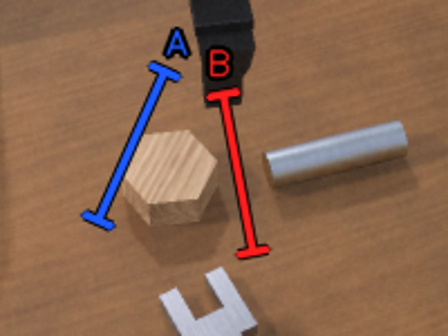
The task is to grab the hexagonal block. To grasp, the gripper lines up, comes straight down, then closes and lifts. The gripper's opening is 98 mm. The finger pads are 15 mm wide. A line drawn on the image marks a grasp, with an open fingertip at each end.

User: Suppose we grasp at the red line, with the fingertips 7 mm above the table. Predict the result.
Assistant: The fingers miss it, and close on air.
